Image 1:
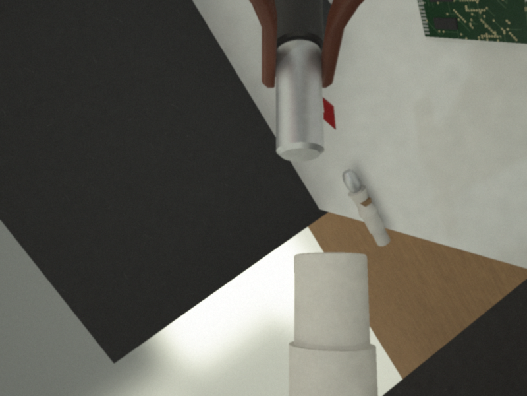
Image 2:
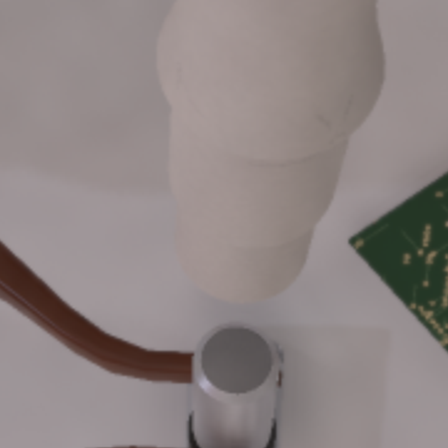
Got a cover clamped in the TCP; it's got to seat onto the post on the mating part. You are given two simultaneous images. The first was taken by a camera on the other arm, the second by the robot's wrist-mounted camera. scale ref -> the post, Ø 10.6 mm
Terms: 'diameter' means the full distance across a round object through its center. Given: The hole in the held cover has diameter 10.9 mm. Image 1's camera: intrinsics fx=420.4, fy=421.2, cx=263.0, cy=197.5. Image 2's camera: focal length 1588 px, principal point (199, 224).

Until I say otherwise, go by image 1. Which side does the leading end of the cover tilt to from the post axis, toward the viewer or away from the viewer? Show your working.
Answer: If it were straight, the cover would be seen about 84° from end-on
It's seen about 86° from end-on
Its tail end leans 86 - 84 = 2° away from the viewer, so its leading end points toward the viewer
Answer: Toward
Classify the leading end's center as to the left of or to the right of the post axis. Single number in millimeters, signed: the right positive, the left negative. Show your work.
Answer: Leading end at (329, 254), post at (300, 155)
Gap along the axis ≈ 21.8 mm
Pushed straight on, it lands at (326, 154)
Its miss has a component of 25.8 px to the right
Scale that way ≈ 4.63 px/mm
Offset = 25.8 / 4.63 = 5.6 mm
Answer: 5.6
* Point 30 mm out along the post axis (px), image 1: (303, 296)
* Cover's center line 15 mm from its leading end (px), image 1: (331, 331)
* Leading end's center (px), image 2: (241, 241)
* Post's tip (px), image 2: (236, 360)
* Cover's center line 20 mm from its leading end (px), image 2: (254, 158)
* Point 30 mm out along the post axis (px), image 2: (243, 256)
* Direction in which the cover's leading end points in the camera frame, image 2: [-0.04, 0.42, 0.91]
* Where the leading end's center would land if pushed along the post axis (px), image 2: (236, 317)
